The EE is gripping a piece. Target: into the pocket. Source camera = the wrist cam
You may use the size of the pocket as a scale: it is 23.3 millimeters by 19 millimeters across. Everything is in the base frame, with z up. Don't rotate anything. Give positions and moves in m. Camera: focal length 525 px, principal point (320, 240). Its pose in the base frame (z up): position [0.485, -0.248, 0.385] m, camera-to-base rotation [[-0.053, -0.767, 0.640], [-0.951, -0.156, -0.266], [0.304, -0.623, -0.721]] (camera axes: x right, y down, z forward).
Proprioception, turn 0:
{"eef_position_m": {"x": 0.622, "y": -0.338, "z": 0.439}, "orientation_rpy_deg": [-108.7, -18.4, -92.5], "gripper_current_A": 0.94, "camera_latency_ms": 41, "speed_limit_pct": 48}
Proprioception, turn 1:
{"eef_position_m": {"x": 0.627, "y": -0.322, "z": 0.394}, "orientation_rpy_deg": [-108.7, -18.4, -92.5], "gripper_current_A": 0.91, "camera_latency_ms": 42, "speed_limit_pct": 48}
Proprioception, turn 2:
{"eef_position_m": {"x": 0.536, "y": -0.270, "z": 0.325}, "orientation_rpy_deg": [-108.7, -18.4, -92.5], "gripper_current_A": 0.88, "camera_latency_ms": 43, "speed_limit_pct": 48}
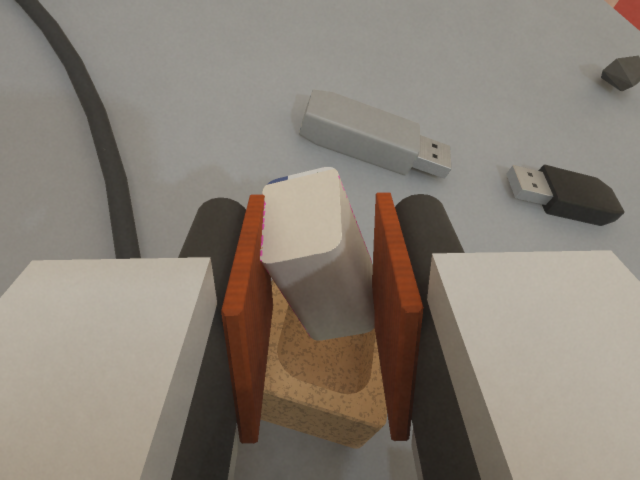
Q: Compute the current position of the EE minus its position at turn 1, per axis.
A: {"x": -0.091, "y": 0.052, "z": -0.069}

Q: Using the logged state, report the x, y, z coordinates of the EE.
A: {"x": 0.536, "y": -0.270, "z": 0.325}

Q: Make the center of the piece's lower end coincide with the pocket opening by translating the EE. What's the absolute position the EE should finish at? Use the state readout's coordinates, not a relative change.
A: {"x": 0.539, "y": -0.274, "z": 0.307}
